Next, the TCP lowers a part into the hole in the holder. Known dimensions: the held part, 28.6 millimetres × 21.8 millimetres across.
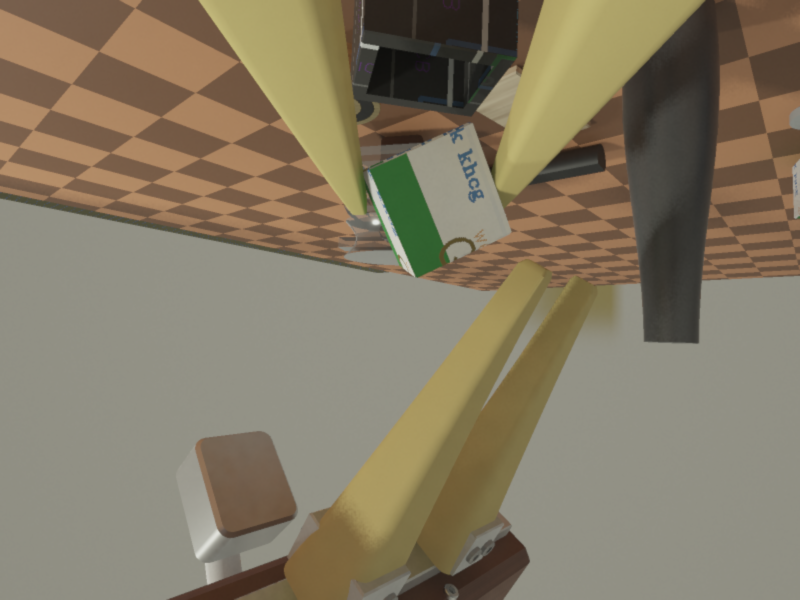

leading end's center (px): [410, 148]
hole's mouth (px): [425, 80]
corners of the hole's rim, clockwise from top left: [379, 46], [493, 66], [463, 108], [365, 93]
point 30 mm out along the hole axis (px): [421, 189]
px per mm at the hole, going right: 3.7
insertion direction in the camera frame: [0.04, -1.00, 0.09]
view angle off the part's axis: 90°
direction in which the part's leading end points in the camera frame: [-0.39, -0.88, -0.28]
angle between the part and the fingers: 121°
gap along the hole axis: 18.4 mm
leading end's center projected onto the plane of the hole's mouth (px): [413, 82]
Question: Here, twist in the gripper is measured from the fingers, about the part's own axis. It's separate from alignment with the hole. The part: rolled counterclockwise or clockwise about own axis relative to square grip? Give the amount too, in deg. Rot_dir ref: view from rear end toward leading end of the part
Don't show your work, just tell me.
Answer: 12° clockwise
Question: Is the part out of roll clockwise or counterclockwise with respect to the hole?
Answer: counterclockwise
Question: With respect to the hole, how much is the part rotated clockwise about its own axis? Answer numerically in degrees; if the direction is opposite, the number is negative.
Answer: -4
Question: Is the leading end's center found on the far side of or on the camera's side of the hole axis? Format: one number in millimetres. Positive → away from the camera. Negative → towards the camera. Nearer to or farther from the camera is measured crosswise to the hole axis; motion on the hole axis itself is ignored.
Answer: 1.1
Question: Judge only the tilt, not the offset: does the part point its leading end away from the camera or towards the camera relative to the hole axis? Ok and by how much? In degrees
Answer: 23° towards
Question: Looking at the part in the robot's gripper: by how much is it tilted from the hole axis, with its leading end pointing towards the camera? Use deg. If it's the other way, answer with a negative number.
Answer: 23
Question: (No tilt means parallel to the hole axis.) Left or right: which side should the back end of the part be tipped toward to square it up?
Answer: Left
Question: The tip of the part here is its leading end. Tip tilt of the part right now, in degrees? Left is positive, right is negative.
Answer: +25°
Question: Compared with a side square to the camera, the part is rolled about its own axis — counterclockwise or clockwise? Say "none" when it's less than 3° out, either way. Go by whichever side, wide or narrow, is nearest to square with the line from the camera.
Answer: clockwise
